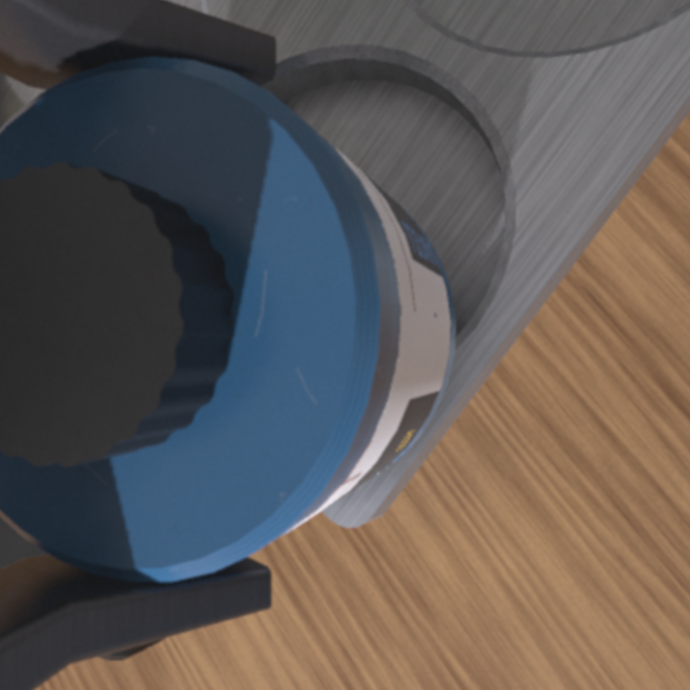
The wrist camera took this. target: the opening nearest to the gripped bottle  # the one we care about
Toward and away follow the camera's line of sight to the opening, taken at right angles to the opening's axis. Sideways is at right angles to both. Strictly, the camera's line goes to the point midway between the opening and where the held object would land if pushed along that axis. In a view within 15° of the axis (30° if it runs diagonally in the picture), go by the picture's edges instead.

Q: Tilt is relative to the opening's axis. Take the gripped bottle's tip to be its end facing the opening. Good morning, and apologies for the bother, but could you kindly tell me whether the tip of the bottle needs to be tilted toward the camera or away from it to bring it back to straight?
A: Toward

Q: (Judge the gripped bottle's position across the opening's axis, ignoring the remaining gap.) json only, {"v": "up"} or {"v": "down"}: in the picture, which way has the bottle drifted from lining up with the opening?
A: {"v": "down"}

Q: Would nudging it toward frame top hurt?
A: No

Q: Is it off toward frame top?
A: No

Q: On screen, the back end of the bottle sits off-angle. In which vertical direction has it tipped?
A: Down

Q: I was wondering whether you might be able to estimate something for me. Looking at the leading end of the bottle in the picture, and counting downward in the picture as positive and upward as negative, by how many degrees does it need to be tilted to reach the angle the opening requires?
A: +4°

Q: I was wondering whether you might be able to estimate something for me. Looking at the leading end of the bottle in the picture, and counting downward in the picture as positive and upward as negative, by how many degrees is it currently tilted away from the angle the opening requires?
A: -4°
